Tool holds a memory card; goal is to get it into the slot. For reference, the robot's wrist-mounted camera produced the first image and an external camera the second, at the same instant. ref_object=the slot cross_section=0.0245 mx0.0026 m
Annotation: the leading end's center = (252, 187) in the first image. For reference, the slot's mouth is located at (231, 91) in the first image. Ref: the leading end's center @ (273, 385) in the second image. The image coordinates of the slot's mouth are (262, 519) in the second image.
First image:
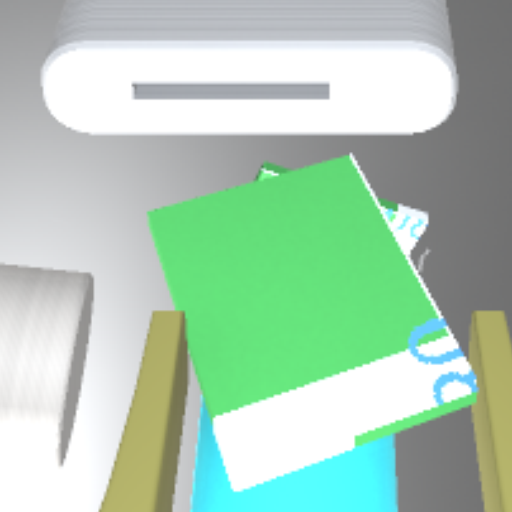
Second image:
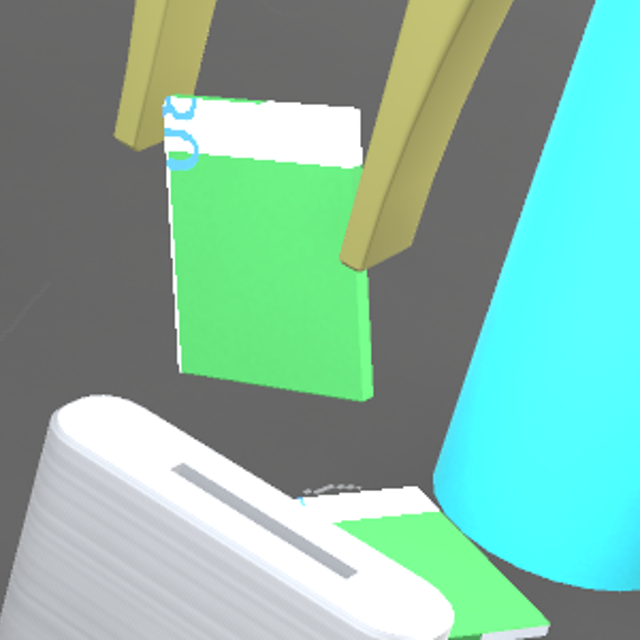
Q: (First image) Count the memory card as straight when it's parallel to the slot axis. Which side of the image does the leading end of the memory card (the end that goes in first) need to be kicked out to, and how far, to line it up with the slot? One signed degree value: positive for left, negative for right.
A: -21°
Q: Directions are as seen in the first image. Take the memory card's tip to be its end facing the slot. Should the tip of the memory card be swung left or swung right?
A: It should be swung right.
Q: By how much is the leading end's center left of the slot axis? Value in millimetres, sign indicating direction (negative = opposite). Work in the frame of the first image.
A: -3.6
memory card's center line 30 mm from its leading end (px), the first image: (353, 419)
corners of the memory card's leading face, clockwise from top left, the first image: (146, 210), (350, 152), (350, 166), (148, 224)
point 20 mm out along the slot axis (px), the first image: (217, 212)
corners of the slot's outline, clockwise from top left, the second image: (169, 469), (182, 462), (359, 571), (346, 579)
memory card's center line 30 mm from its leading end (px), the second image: (259, 120)
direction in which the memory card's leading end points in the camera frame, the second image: [0.09, 0.98, 0.17]
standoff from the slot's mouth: 15.7 mm
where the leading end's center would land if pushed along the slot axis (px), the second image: (239, 502)
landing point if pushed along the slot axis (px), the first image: (259, 94)
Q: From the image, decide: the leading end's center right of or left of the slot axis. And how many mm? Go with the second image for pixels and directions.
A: left, 2.9 mm
